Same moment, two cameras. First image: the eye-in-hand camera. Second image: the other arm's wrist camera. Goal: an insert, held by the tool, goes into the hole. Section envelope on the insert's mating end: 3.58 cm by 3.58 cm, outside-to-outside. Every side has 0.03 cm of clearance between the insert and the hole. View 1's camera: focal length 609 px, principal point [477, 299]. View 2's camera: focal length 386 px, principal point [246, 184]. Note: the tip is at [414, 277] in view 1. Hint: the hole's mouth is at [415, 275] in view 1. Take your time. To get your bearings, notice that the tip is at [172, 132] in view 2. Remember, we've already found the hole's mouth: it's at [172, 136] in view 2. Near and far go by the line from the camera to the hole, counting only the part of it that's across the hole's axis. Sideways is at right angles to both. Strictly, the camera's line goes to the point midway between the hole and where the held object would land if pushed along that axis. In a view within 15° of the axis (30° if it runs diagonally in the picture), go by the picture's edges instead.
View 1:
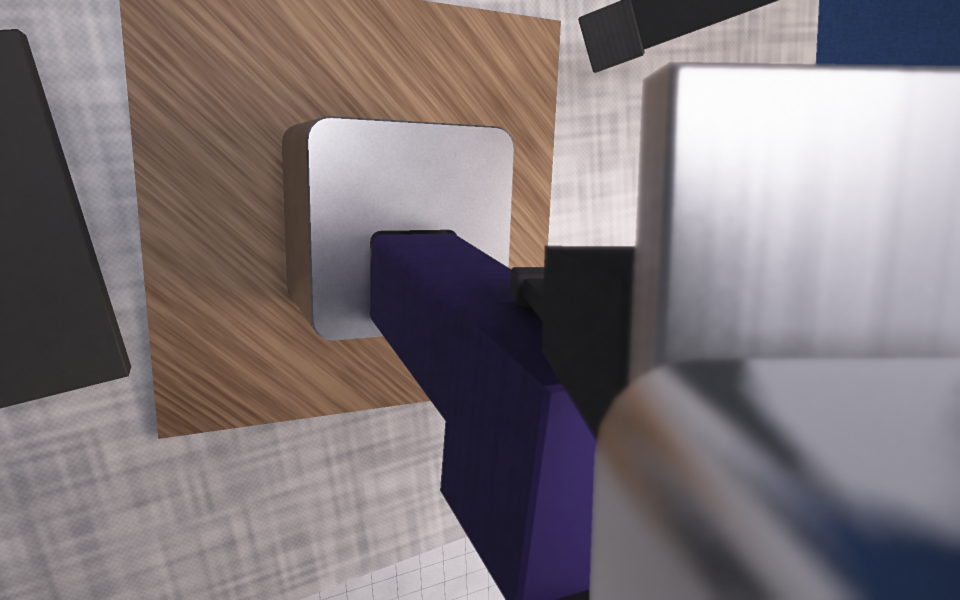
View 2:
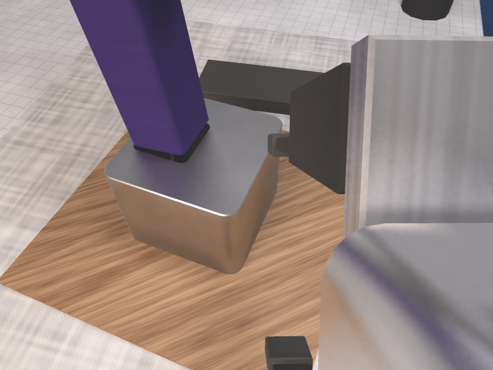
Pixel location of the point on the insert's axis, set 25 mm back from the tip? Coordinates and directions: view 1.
[436, 297]
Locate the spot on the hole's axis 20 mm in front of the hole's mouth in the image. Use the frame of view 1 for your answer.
[432, 285]
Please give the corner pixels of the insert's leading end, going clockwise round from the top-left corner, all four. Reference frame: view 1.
[374, 237], [456, 235], [450, 313], [372, 319]
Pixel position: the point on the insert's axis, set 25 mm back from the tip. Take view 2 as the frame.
[160, 98]
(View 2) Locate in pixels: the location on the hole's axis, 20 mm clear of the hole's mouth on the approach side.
[167, 110]
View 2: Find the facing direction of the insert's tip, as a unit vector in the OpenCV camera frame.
[0.12, 0.66, 0.74]
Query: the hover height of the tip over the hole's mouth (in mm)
2.1
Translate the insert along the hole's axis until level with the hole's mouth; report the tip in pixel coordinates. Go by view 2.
[172, 134]
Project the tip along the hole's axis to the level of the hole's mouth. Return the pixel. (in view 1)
[412, 276]
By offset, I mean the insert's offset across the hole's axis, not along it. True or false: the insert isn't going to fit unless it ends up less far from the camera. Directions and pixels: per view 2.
True
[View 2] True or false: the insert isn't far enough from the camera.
False
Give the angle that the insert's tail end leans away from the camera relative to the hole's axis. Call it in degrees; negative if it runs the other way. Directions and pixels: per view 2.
4
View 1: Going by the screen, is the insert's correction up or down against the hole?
The correction is up on the screen.
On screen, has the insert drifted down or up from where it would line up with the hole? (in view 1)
Down
